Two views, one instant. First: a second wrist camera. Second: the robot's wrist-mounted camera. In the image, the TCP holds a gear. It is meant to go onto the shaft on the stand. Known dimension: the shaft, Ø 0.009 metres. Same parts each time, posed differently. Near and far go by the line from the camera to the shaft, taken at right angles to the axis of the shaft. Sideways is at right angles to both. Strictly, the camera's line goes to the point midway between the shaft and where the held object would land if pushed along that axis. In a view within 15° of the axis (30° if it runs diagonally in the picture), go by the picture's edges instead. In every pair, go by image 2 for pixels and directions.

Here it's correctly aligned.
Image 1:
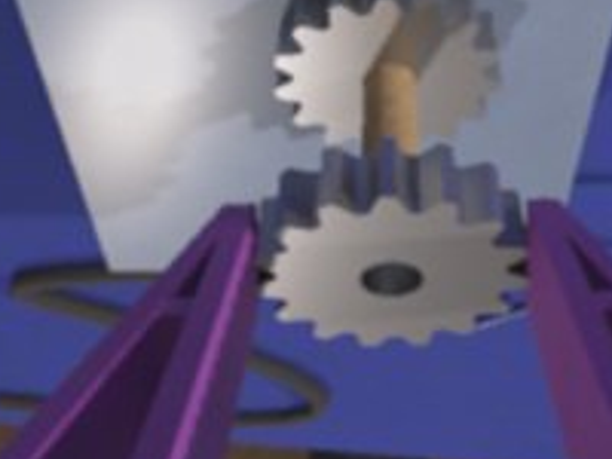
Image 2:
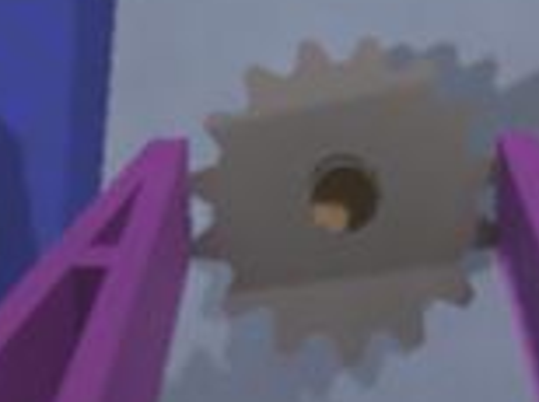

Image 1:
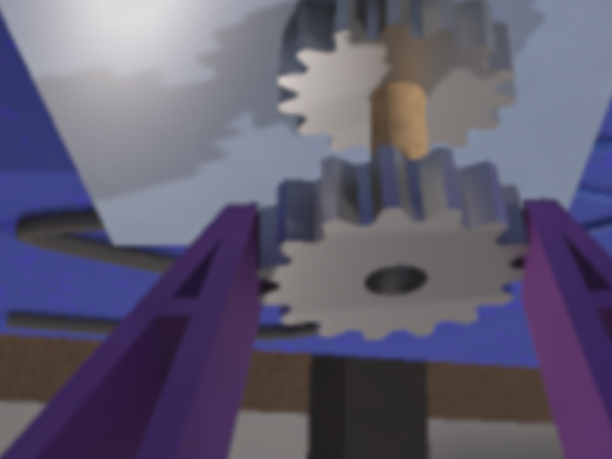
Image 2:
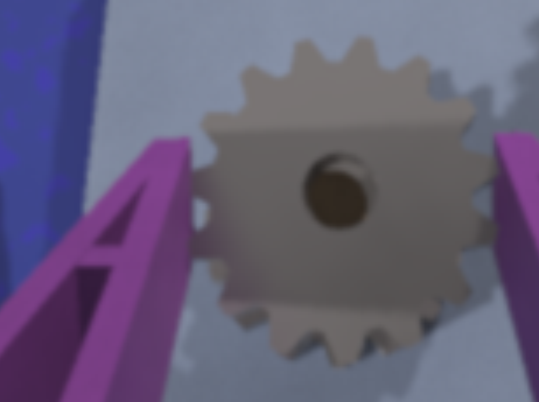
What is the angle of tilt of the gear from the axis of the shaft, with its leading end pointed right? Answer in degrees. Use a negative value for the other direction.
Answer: +3.9

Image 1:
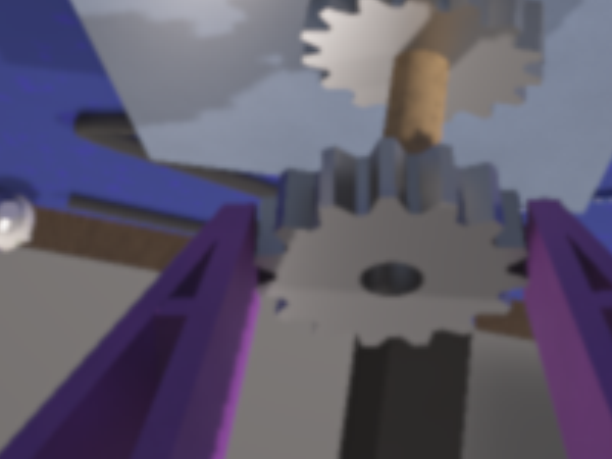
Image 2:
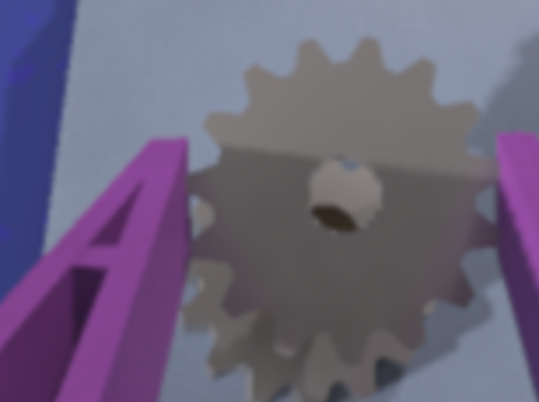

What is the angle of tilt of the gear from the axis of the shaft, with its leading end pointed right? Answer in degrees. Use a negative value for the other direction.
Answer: +0.4

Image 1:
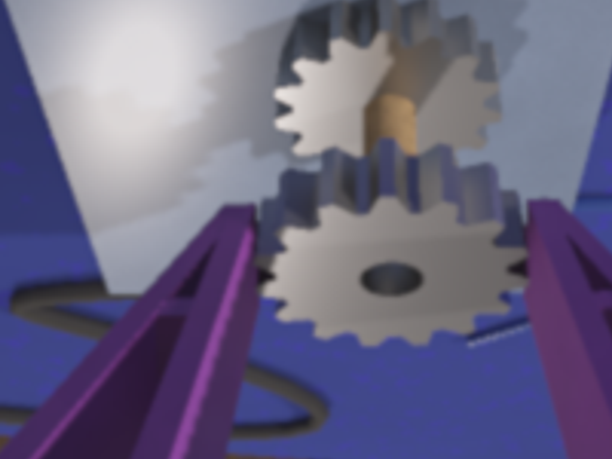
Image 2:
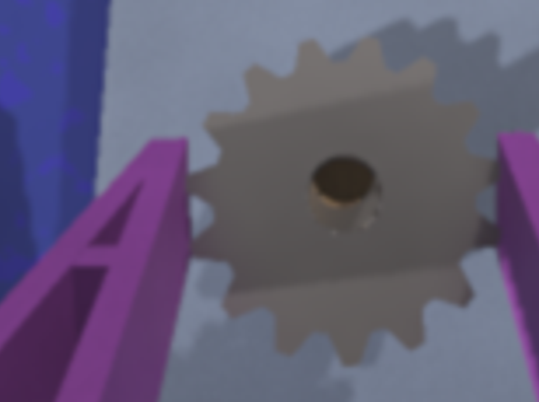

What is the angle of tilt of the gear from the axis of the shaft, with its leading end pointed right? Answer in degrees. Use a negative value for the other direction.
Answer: 0.0

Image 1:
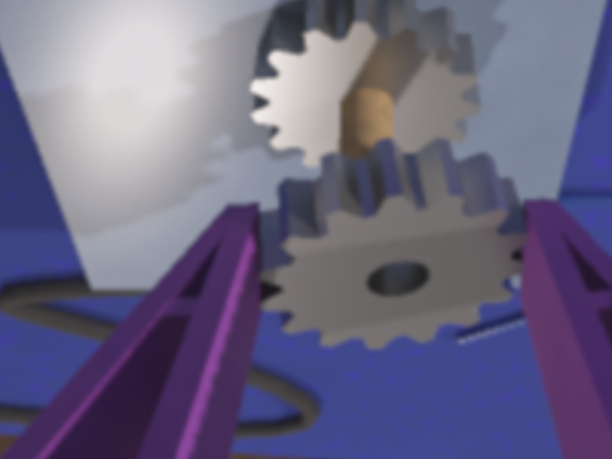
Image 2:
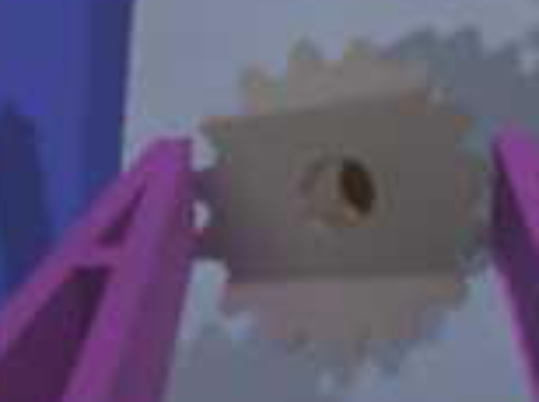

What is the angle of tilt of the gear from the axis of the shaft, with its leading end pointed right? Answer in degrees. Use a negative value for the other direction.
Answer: +7.2
